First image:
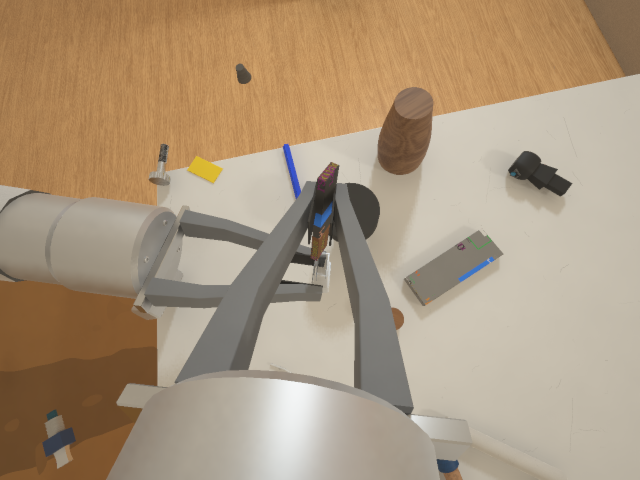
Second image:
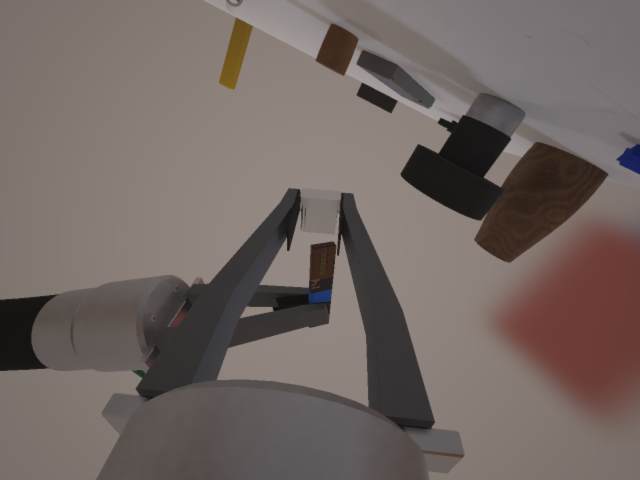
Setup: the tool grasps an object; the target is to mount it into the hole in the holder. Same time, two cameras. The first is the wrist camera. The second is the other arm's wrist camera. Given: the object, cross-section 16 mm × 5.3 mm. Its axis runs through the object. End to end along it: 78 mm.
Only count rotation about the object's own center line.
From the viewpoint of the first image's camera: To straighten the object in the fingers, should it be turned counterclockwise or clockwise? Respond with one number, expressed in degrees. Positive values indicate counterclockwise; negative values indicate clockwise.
23
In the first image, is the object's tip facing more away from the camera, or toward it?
away
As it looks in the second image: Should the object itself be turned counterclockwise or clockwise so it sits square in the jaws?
clockwise
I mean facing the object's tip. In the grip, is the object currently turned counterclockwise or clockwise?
counterclockwise
